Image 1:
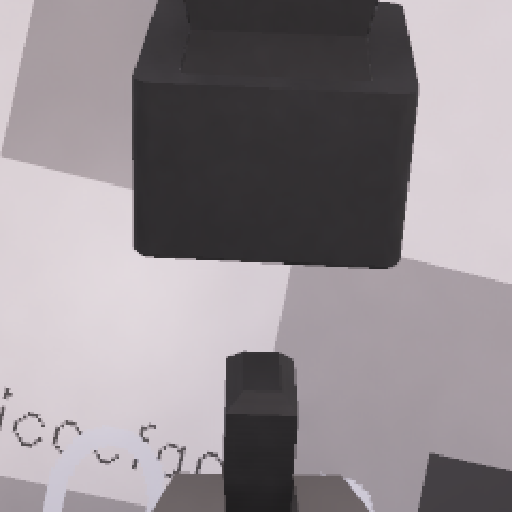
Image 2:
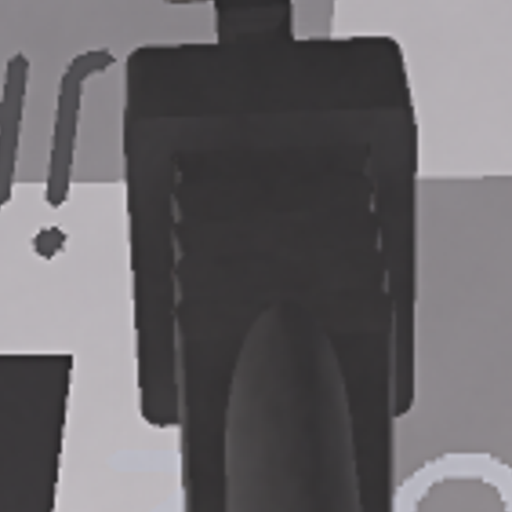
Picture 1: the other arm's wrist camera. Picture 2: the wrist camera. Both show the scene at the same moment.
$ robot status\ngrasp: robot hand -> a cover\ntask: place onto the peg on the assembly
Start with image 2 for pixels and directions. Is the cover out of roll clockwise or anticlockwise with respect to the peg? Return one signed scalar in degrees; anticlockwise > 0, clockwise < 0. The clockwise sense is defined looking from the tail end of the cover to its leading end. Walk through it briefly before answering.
Across its leading end, its midline runs from (133, 199) to (400, 188)
Matched to the peg, that would run from (134, 204) to (400, 183)
So it's rolled about 2° clockwise
=> -2
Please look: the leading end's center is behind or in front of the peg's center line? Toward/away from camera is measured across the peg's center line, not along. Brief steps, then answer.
Image 2: leading end at (267, 194), peg at (258, 75)
Image 1: leading end at (269, 203), peg at (261, 371)
Let g be the gap along the axis, d the offset away from image 2's camera, and s the offset to the right in image 2
s ≈ 0.0 mm
In image 2 it looks 7.3 mm out along the axis: 0.38 g + 0.93 d = 7.3
In image 1 it looks 11.4 mm out along the axis: 0.88 g + 0.48 d - 0.02 s = 11.4
Solving: g = 11.2 mm, d = 3.3 mm
=> behind
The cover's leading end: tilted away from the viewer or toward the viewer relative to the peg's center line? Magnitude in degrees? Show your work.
If it were straight, the cover would be seen about 25° from end-on
It's seen about 25° from end-on
Its tail end leans 25 - 25 = 0°
=> 0°
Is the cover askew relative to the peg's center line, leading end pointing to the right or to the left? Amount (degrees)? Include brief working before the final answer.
Leading end at (267, 194)
30 mm back along its center line: (286, 434)
If it were straight, that would be at (286, 434)
The difference has a component of 0.0 px to the right
At about 18.66 px/mm, that's 0.0 / 18.66 = 0.0 mm
Its tail end leans asin(0.0 / 30) = 0° that way
=> 0°
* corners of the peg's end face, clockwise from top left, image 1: (243, 351), (279, 352), (281, 391), (243, 390)
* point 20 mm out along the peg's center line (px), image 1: (277, 91)
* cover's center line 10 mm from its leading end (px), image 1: (277, 57)
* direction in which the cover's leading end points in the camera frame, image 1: [-0.02, 0.83, 0.56]
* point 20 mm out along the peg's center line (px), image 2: (268, 206)
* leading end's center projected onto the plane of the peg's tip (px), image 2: (261, 122)
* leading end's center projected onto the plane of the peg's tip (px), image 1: (261, 349)
